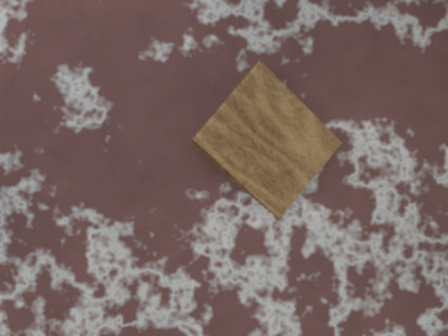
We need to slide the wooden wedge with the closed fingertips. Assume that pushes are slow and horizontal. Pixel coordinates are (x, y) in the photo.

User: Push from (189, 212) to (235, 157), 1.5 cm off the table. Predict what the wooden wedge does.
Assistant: It slides along with almost no turn.
